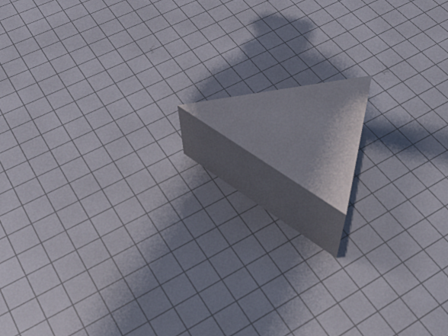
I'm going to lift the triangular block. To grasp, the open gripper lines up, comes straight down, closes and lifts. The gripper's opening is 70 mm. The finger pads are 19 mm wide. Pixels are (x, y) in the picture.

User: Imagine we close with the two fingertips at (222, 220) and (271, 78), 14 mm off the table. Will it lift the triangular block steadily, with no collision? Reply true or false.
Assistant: true
